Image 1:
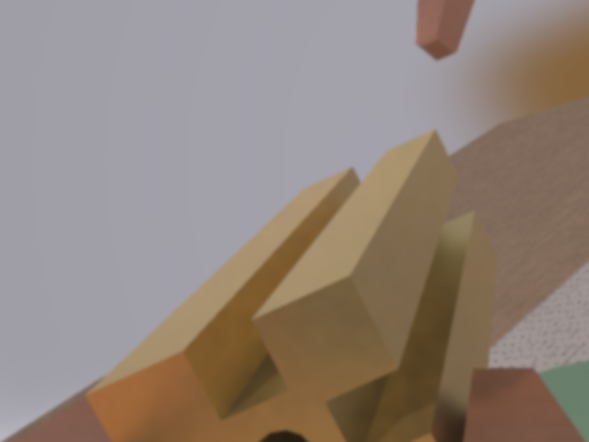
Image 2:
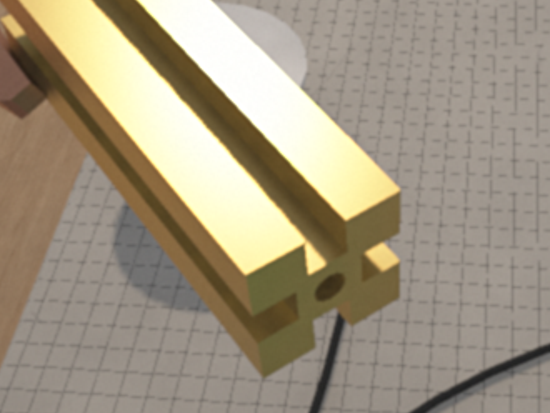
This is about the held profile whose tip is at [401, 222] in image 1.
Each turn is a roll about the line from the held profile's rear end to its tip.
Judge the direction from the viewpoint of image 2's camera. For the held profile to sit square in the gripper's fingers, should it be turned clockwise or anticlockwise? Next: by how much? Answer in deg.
Anticlockwise, 23.9°
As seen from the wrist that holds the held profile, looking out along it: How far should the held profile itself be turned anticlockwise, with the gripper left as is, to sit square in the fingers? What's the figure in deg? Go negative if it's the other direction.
-23.9
